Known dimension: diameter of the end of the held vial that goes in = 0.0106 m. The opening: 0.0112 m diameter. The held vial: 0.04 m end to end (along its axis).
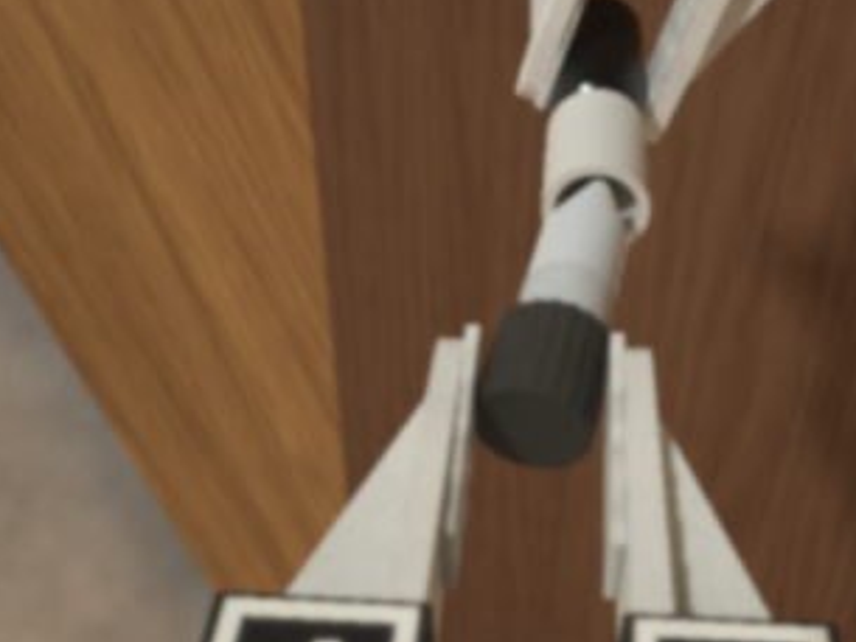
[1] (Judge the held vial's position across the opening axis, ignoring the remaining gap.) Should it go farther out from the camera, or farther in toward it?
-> Farther out from the camera, 3.9 mm.

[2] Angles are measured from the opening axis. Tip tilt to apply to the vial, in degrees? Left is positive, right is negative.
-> +10.0°

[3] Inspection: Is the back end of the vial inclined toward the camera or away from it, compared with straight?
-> The back end is inclined 4.7° away from the camera.

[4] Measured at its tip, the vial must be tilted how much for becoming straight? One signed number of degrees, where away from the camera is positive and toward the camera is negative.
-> +4.7°

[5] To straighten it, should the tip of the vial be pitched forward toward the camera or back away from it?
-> The tip should be pitched back away from the camera.
